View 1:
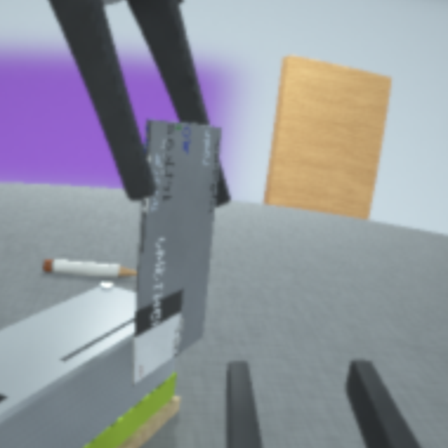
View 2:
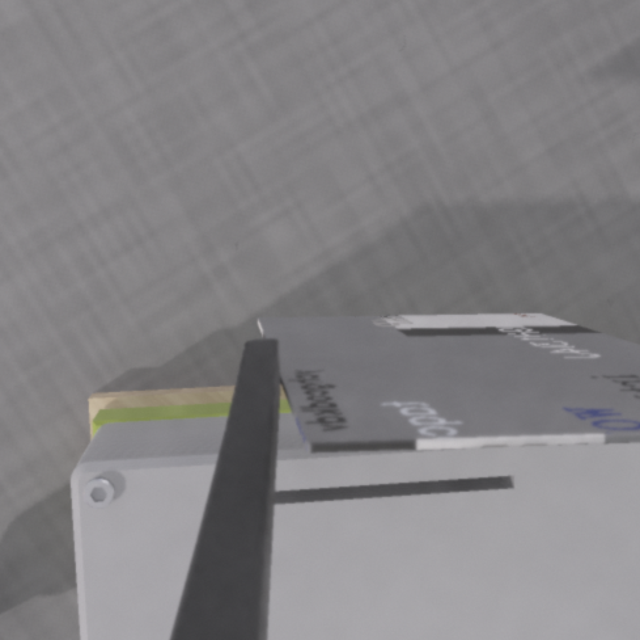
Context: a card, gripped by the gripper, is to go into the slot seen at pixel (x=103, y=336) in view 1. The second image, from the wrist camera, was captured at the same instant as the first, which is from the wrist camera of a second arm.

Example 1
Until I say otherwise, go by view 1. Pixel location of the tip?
[171, 358]
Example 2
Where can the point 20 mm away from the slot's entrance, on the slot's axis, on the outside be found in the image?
[106, 291]
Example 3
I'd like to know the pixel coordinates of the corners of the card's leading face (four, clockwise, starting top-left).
[133, 383], [199, 338], [201, 338], [136, 384]
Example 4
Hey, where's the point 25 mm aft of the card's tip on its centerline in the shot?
[175, 295]
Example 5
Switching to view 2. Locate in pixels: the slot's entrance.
[376, 491]
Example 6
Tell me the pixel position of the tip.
[400, 317]
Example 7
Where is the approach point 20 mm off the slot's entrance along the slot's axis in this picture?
[399, 524]
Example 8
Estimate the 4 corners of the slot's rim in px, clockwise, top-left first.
[232, 493], [514, 475], [514, 488], [233, 507]
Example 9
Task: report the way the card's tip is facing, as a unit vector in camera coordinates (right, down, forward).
[-0.10, -0.14, 0.99]
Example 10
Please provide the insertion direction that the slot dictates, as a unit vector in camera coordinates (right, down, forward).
[-0.11, -0.09, 0.99]
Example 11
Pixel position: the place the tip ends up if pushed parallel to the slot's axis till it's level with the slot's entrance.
[397, 316]
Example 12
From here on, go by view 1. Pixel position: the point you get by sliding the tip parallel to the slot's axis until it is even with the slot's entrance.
[170, 365]
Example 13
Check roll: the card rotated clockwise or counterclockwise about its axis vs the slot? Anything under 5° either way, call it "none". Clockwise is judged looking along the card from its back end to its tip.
none
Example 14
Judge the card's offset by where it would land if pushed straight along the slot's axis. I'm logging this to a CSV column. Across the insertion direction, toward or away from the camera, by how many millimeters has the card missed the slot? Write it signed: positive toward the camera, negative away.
20.7
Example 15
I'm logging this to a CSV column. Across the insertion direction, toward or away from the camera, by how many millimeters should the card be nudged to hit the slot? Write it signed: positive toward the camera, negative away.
-20.7
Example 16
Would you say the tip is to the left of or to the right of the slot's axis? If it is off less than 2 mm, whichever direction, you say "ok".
Right
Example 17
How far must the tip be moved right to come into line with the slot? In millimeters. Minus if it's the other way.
-27.3
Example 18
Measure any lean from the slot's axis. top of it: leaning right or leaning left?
left
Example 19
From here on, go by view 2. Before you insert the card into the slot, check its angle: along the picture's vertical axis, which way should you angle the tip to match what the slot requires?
Down
